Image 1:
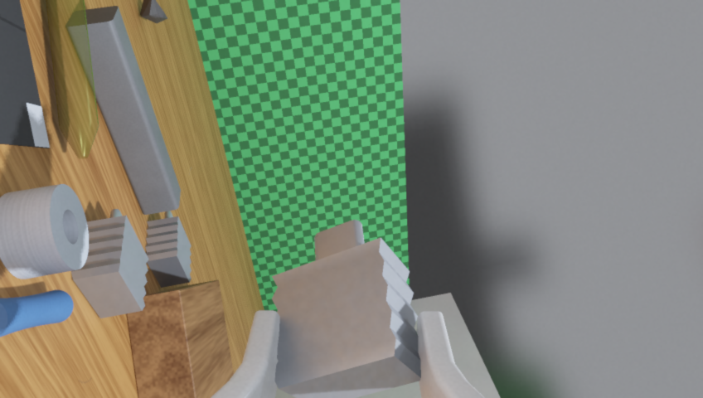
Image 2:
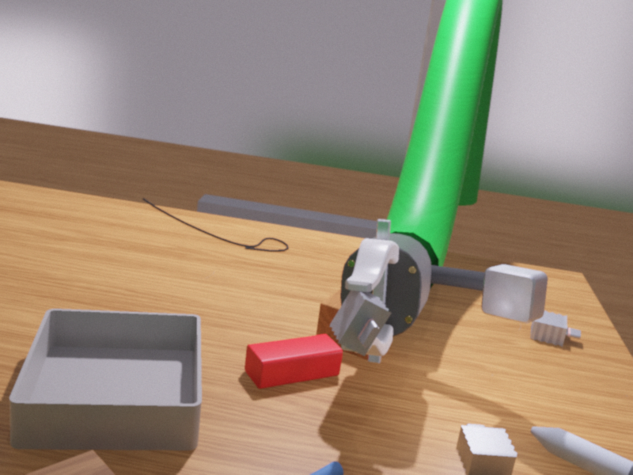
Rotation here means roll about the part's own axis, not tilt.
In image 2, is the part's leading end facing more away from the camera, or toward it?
Toward

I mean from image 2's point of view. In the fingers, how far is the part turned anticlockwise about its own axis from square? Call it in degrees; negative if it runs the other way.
-27

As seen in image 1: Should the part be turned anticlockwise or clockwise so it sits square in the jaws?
Clockwise
